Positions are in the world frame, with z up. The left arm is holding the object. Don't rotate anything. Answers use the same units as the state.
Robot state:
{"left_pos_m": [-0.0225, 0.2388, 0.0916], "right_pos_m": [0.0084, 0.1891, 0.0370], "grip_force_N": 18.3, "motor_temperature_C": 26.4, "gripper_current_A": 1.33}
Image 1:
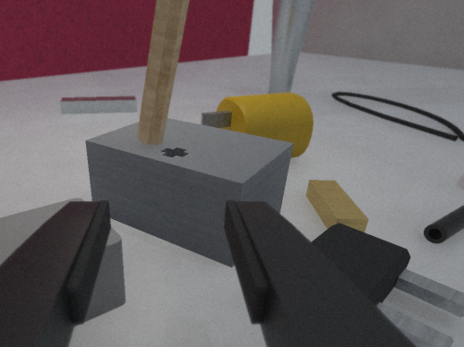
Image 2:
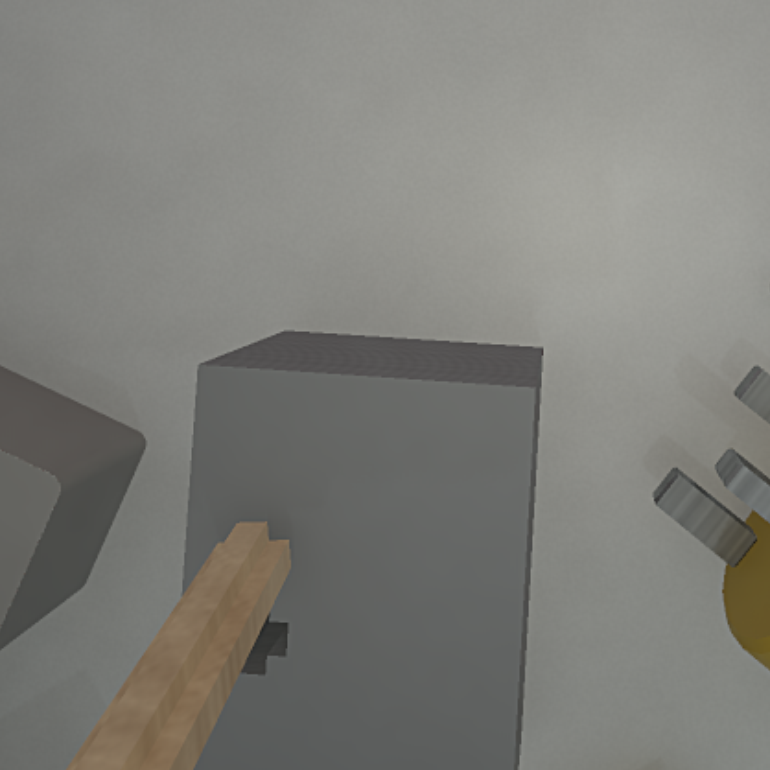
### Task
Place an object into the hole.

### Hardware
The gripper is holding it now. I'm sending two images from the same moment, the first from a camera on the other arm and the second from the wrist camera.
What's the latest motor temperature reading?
26.4 C
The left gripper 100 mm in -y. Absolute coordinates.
[-0.0225, 0.1388, 0.0916]
